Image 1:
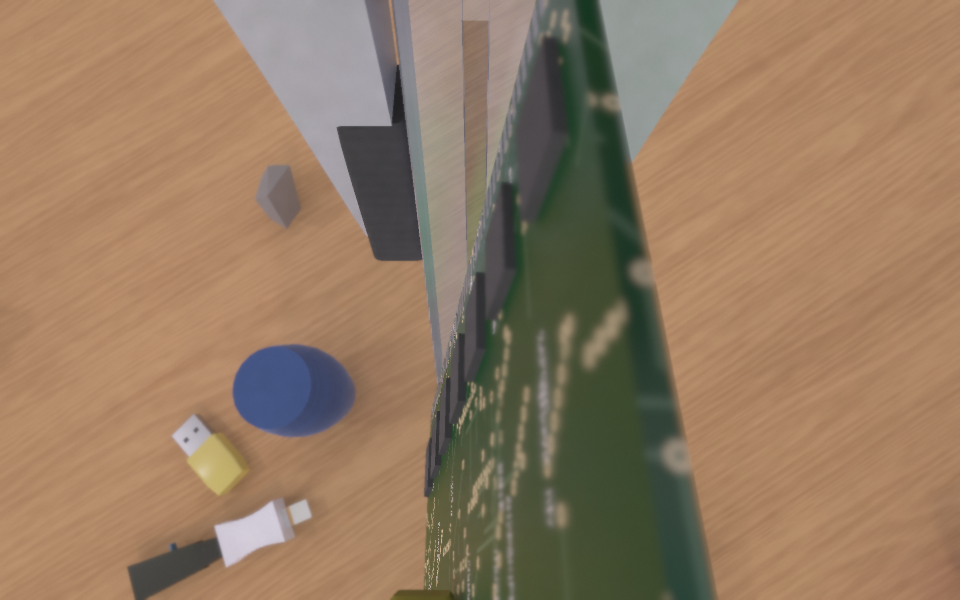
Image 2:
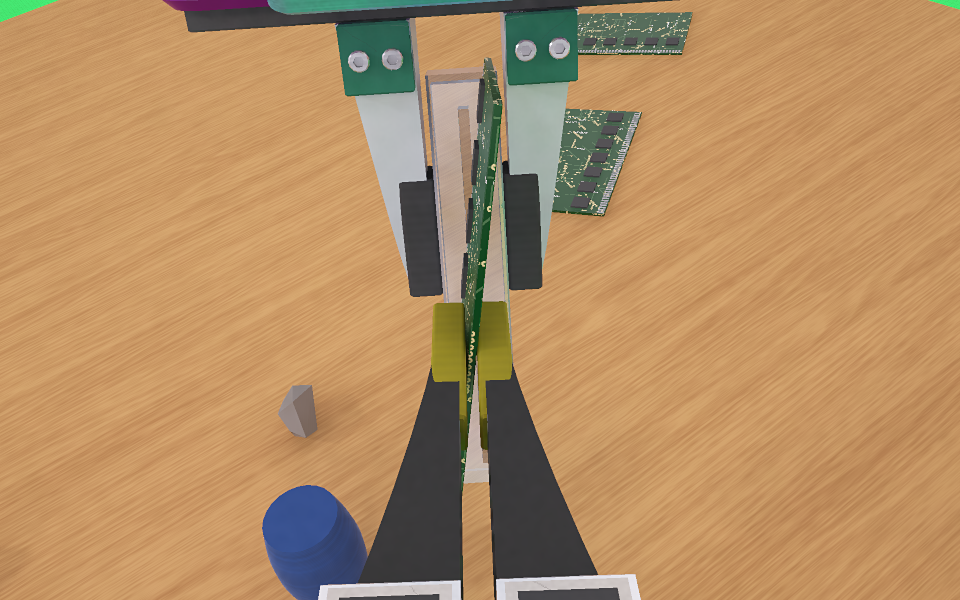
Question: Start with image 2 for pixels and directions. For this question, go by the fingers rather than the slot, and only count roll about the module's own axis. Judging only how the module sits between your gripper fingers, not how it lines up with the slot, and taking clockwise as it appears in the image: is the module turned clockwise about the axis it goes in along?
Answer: Yes
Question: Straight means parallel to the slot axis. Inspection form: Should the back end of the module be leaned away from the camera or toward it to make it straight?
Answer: The back end should be leaned 3.6° toward the camera.
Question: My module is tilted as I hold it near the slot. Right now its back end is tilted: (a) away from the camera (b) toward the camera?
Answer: a
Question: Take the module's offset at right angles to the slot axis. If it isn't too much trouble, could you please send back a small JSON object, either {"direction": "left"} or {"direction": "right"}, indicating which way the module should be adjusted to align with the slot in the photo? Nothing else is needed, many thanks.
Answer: {"direction": "right"}
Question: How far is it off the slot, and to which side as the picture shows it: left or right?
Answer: 1.6 mm to the left
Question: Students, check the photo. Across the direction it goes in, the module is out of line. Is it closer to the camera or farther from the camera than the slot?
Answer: Closer
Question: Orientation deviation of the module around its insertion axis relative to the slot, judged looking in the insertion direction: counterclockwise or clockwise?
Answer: clockwise
